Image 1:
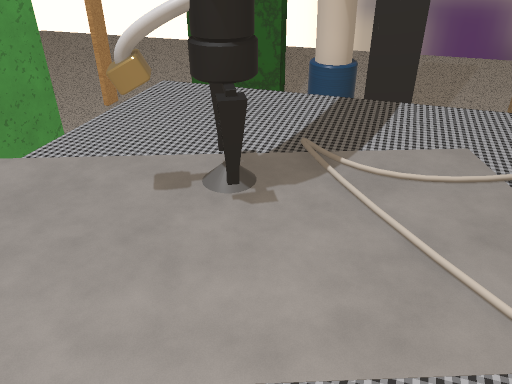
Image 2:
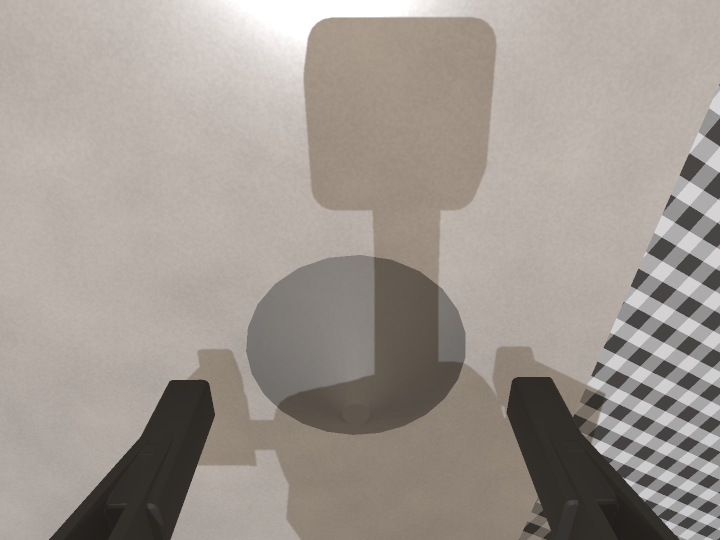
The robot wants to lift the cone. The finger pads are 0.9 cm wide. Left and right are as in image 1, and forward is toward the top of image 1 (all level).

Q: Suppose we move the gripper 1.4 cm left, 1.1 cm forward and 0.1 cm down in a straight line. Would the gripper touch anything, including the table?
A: No
